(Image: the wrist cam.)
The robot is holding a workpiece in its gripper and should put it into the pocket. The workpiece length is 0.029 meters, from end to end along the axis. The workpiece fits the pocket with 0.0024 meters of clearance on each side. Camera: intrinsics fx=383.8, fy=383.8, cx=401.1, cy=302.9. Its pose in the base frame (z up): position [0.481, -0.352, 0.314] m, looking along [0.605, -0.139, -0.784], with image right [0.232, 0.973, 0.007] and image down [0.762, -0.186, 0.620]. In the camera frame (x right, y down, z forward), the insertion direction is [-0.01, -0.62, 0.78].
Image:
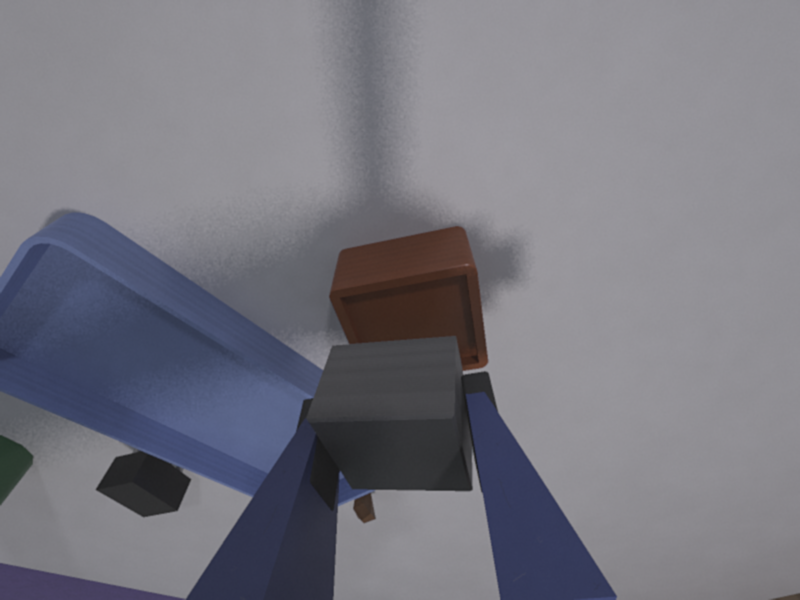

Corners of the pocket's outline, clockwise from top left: (339, 297), (466, 274), (479, 363), (373, 379)
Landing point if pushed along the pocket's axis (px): (405, 339)

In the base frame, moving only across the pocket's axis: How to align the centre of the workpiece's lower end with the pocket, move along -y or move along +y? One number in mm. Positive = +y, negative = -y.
+4

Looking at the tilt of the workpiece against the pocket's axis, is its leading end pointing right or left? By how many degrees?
Right, 7 degrees

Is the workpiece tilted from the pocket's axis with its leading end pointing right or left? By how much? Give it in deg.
Right, 7 degrees

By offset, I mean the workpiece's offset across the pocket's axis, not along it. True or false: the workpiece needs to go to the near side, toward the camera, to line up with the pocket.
True

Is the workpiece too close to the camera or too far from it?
Too far

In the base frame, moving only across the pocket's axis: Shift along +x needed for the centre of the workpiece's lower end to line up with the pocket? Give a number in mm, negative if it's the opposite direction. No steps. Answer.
-2

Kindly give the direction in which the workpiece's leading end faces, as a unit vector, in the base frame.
[0.00, 0.13, -0.99]

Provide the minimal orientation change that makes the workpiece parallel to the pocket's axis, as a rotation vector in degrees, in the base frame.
[-7, 0, 0]
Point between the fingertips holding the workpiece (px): (398, 402)
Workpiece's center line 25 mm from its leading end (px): (396, 447)

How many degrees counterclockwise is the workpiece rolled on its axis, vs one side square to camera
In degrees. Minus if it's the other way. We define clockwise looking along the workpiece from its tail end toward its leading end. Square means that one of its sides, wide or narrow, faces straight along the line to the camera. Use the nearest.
+18
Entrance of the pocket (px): (414, 332)
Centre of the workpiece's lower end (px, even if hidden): (405, 380)

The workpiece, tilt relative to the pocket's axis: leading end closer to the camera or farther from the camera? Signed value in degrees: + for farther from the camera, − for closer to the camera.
-1

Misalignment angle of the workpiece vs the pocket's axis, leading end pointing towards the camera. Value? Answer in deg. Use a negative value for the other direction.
+1
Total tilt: 7 degrees
